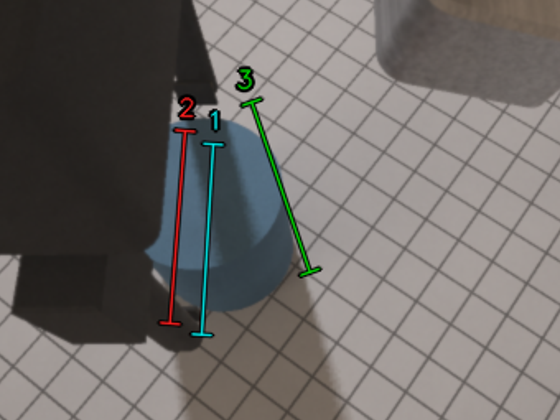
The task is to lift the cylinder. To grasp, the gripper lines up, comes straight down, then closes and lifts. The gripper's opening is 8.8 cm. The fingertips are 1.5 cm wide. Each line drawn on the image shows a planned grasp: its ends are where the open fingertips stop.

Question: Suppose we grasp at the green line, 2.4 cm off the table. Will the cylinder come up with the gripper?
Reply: No.
